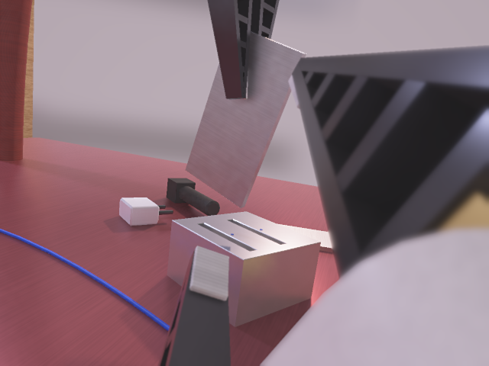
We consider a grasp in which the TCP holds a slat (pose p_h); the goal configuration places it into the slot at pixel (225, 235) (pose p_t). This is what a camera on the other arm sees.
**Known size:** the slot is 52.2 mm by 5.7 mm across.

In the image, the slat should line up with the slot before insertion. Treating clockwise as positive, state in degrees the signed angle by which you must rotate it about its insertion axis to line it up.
+15°

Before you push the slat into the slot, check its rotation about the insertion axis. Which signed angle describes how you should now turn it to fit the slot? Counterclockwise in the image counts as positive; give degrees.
-15°

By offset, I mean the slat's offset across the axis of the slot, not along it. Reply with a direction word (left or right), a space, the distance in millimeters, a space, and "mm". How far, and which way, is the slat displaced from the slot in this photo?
left 10.9 mm

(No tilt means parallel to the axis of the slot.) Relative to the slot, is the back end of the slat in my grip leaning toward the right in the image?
Yes

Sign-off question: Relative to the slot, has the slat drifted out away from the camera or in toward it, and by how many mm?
Out away from the camera, 20.2 mm

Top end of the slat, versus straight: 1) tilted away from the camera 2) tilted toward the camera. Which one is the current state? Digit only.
2

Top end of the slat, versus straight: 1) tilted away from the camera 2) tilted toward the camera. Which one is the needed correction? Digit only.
1

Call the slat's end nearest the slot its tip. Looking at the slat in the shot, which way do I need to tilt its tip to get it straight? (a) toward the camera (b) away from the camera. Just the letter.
a
